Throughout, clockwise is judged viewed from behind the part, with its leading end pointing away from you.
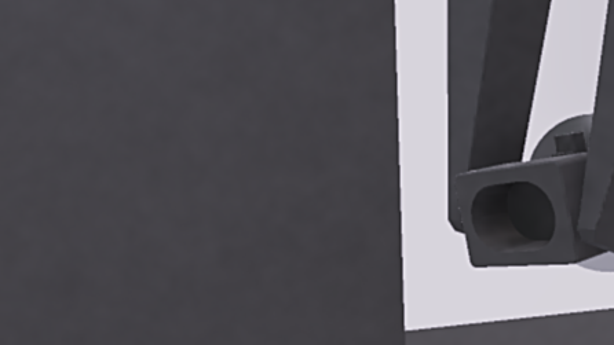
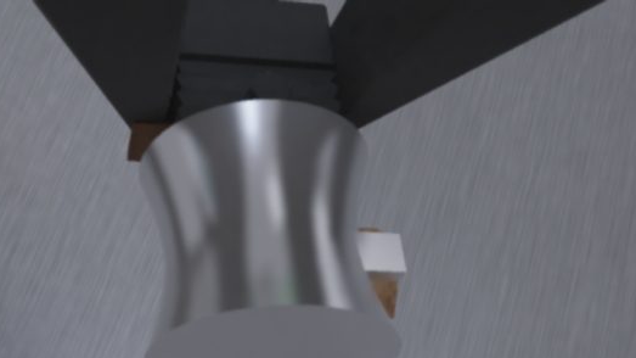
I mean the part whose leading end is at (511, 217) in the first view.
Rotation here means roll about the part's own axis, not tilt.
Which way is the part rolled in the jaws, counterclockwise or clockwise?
clockwise
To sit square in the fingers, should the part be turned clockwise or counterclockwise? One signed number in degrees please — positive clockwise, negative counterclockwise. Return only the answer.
-7
